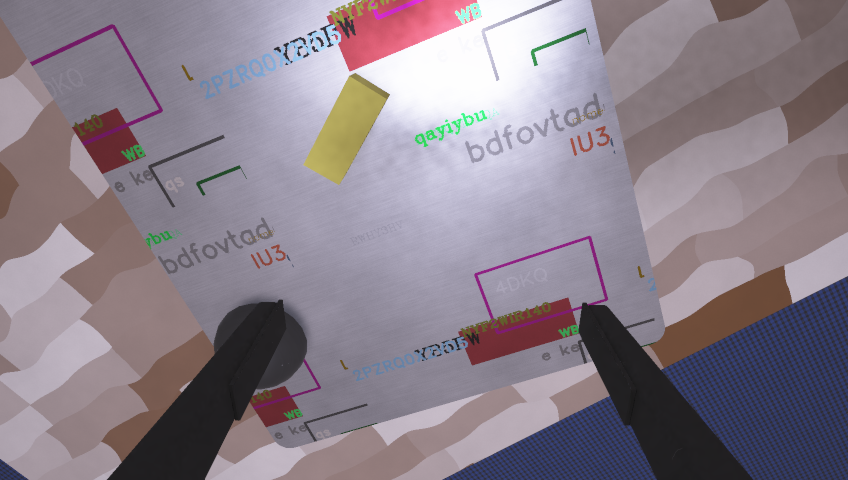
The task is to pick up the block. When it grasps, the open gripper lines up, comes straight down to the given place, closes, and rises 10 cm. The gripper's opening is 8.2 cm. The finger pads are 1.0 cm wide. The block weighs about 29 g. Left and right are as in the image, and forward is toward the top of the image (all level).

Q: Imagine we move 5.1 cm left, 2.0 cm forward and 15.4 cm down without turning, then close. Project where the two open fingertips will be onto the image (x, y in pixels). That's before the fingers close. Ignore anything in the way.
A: [267, 138] and [414, 138]

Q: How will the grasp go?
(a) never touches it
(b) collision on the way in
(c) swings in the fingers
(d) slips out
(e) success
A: a

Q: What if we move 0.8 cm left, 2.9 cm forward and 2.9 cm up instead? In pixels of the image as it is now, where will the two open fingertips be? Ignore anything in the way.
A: [191, 265] and [598, 268]

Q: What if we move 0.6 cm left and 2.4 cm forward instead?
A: [252, 233] and [568, 236]

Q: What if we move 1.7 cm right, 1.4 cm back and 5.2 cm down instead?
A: [369, 275] and [582, 277]
